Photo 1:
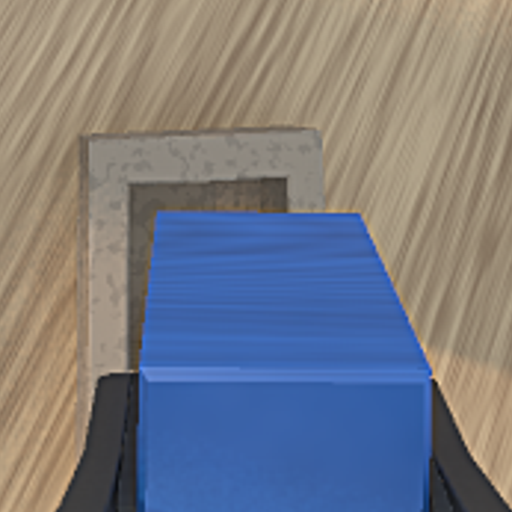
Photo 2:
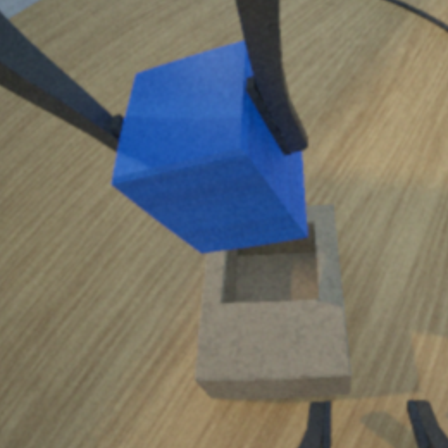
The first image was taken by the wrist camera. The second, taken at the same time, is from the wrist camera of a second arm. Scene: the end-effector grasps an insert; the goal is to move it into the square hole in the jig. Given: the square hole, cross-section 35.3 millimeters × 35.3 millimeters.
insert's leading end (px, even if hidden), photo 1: (256, 310)
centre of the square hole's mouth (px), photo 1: (212, 270)
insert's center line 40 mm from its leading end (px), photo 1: (277, 470)
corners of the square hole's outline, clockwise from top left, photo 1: (128, 186), (287, 177), (295, 353), (129, 371)
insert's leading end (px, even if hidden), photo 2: (253, 196)
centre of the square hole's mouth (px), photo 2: (270, 260)
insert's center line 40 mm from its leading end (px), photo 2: (195, 125)
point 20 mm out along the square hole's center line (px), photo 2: (263, 228)
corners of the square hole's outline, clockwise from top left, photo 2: (228, 226), (314, 221), (319, 298), (222, 302)
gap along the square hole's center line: 36 mm
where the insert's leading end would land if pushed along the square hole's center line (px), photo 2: (267, 260)
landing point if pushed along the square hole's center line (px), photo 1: (206, 269)

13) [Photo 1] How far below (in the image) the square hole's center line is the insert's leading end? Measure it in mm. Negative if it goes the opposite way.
0

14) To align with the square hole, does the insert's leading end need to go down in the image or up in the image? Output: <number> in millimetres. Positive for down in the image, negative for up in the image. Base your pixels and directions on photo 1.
0

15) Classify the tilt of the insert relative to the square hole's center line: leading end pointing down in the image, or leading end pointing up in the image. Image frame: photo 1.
up

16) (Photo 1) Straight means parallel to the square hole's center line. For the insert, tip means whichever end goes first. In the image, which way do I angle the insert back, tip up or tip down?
Tip down

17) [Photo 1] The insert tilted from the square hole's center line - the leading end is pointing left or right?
right

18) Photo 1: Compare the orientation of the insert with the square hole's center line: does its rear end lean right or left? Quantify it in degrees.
left, 13 degrees
